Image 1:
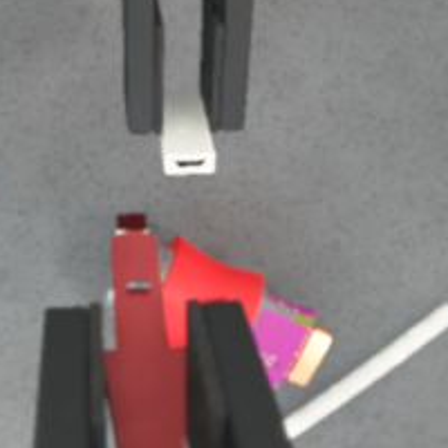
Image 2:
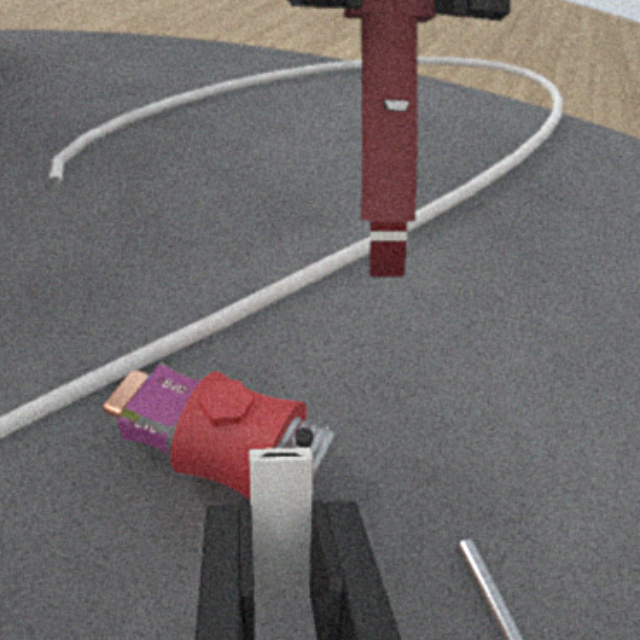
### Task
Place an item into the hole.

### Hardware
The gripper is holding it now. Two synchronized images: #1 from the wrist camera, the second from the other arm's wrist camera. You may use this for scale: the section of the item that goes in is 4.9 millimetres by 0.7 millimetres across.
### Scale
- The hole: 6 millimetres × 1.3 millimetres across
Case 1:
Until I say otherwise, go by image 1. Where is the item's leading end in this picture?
(130, 214)
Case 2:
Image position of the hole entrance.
(190, 163)
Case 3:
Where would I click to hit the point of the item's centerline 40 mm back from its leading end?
(146, 398)
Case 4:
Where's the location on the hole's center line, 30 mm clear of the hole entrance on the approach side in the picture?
(209, 265)
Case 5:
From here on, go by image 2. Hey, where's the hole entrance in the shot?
(280, 454)
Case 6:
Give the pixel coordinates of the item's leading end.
(386, 277)
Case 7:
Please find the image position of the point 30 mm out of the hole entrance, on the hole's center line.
(278, 263)
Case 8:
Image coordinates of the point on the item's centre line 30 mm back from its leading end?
(389, 44)
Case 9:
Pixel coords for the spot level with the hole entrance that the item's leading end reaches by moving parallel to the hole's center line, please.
(377, 483)
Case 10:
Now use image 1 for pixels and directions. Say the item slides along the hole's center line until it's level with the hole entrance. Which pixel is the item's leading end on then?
(122, 117)
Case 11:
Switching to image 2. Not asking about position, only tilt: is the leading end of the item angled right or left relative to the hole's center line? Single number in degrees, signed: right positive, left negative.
-1
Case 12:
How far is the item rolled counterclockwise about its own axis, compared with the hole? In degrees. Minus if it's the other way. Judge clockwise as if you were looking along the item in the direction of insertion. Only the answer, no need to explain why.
0
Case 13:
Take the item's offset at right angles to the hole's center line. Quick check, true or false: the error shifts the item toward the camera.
True
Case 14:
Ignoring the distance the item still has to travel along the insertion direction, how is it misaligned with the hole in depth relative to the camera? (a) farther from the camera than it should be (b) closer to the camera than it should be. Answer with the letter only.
b
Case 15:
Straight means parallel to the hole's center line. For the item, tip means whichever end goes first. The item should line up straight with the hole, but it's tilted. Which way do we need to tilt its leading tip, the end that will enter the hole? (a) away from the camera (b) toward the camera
b
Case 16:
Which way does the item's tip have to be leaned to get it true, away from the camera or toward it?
Toward
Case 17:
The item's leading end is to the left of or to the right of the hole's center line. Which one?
right
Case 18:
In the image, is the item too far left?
No
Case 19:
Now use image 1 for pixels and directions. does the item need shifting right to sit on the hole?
yes
